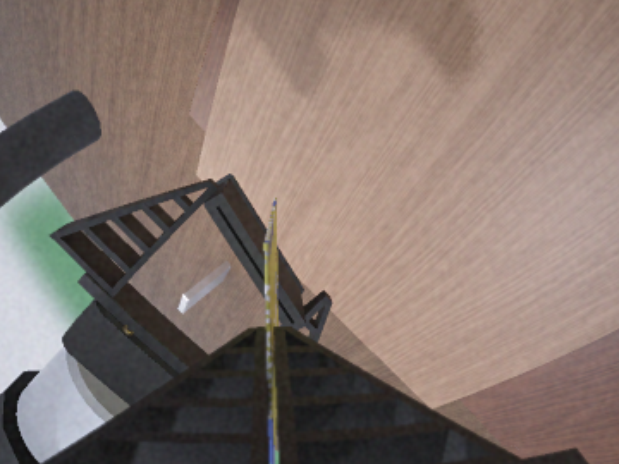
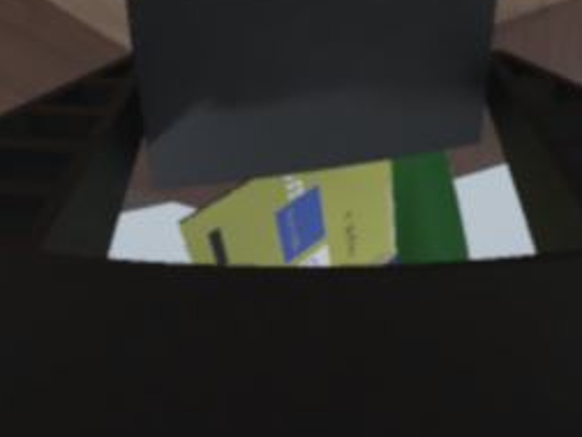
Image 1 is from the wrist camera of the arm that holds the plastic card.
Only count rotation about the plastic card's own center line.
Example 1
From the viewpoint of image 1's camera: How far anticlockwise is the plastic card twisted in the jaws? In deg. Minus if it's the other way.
-0.1
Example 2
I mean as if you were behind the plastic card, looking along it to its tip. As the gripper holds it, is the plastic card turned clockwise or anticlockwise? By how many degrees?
clockwise, 0.1 deg
